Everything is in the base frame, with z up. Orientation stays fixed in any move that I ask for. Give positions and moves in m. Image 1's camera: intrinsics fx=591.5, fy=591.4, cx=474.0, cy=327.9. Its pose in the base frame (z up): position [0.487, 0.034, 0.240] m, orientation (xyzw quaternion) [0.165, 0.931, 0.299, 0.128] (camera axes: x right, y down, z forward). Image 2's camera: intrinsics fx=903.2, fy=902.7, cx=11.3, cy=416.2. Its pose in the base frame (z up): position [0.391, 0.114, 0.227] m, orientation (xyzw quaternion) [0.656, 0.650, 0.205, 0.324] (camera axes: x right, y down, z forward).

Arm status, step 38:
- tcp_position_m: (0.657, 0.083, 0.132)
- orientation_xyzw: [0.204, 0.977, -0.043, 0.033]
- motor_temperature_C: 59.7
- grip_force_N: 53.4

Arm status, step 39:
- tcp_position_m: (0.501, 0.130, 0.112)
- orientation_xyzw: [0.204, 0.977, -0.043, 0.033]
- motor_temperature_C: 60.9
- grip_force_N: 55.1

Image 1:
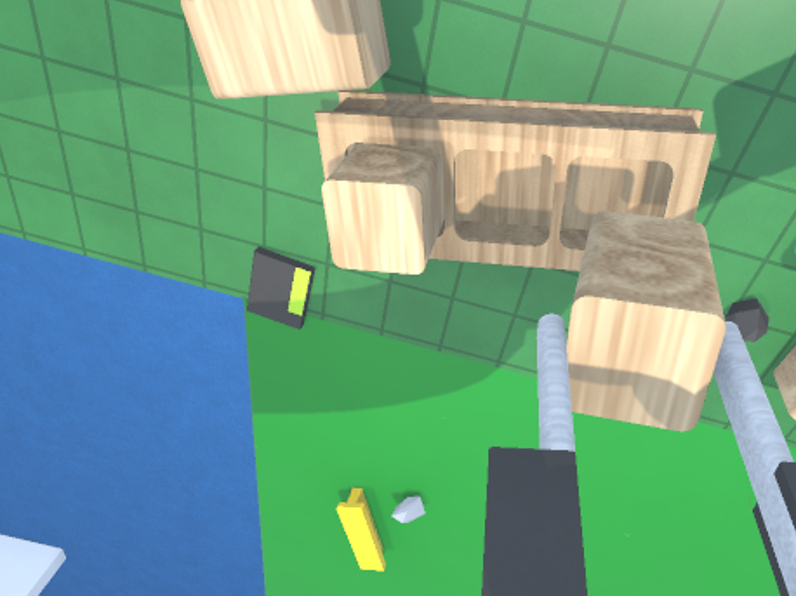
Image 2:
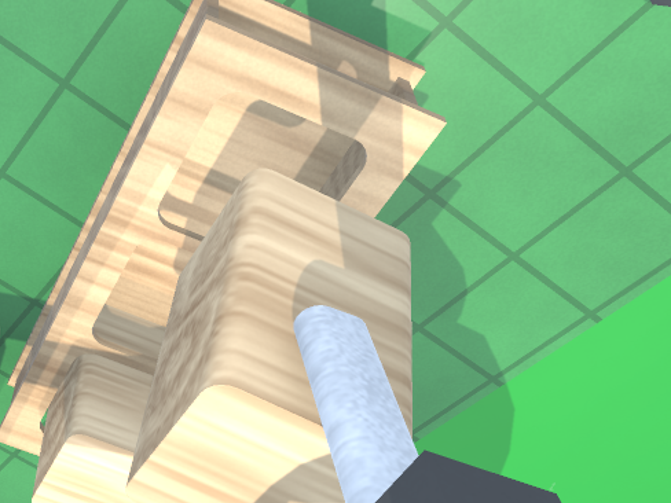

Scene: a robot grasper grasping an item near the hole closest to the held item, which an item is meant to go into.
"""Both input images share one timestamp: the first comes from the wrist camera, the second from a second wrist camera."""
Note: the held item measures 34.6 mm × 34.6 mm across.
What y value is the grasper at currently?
0.130
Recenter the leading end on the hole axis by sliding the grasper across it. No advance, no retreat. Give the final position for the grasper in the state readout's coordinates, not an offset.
(0.507, 0.126, 0.112)
